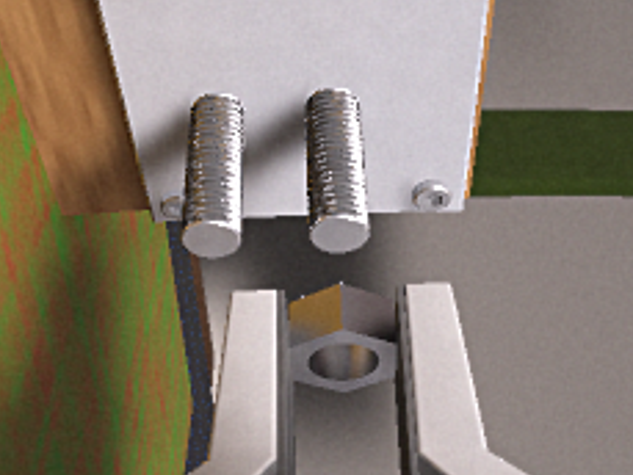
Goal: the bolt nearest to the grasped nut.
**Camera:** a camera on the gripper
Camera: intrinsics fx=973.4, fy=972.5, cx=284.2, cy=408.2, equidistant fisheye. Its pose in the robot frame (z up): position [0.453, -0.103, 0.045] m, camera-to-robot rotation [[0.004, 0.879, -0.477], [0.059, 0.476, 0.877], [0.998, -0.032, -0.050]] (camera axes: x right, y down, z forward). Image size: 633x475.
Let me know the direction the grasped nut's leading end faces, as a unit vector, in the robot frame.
[-1.00, 0.00, 0.00]
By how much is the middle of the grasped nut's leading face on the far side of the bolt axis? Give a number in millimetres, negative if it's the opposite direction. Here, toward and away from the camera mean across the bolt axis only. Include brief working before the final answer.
Leading end at (341, 316), bolt at (339, 235)
Gap along the axis ≈ 10.6 mm
Pushed straight on, it lands at (338, 249)
Its miss has a component of 13.8 px away from the camera
Scale that way ≈ 4.75 px/mm
Offset = 13.8 / 4.75 = 2.9 mm
Final answer: 2.9
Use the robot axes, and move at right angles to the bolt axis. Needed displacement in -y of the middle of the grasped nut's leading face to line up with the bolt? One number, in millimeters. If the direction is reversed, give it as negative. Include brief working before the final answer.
Move right ≈ 0.1 mm, along [0.00, -0.01, 1.00]
Move away from the camera ≈ -2.9 mm, along [0.00, 1.00, 0.01]
y: 0.1 × -0.01 + -2.9 × 1.0 = -2.9 mm
Final answer: 2.9
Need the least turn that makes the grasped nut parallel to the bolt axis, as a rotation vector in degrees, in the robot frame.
[0, 0, 0]
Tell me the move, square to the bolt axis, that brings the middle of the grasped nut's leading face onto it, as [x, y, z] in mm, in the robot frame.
[0.0, -2.9, 0.1]
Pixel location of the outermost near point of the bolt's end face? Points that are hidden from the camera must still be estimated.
(338, 216)
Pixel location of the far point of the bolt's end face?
(339, 253)
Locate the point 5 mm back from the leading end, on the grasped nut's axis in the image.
(343, 350)
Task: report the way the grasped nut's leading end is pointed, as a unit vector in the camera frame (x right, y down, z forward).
[0.00, -0.88, 0.48]
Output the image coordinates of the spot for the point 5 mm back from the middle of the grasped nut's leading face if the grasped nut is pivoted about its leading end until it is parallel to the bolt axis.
(343, 350)
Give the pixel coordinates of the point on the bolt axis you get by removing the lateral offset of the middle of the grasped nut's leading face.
(342, 302)
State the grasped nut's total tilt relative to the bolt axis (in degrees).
0°
